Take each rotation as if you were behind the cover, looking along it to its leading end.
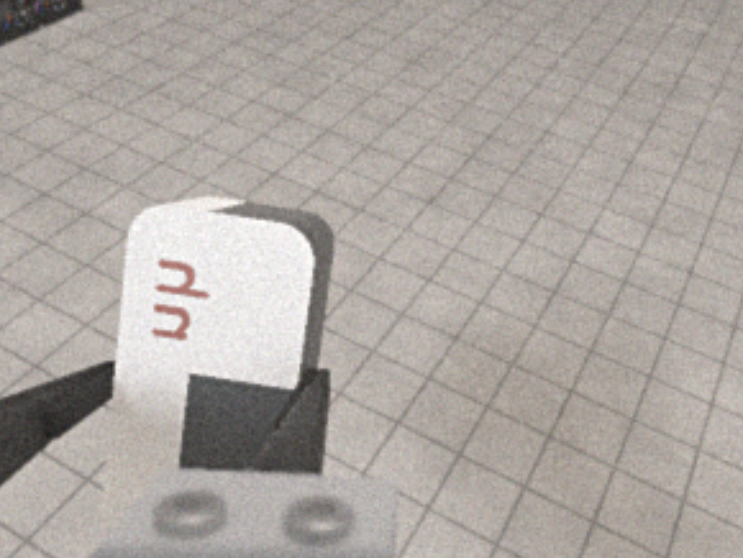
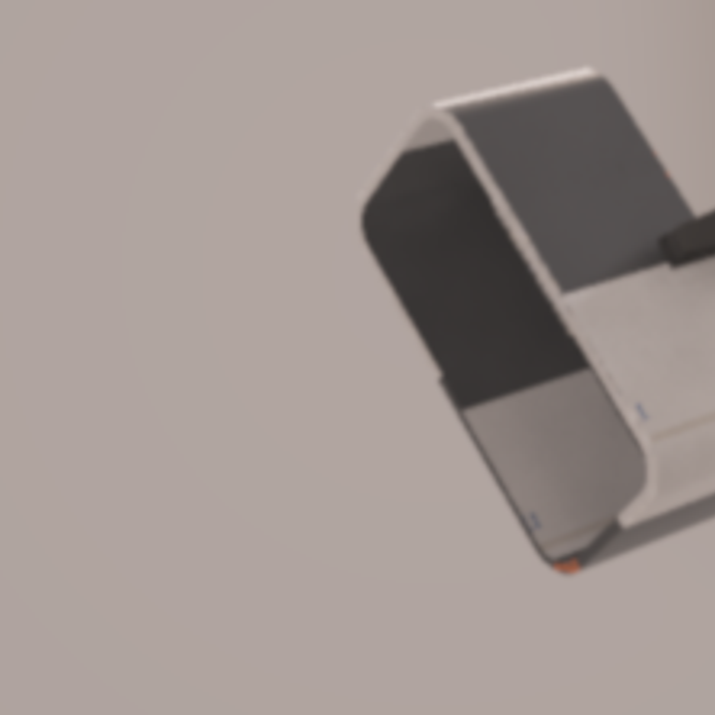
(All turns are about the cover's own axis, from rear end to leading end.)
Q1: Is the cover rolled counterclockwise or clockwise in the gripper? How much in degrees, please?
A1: Clockwise, 7°
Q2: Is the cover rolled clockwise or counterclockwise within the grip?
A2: Clockwise
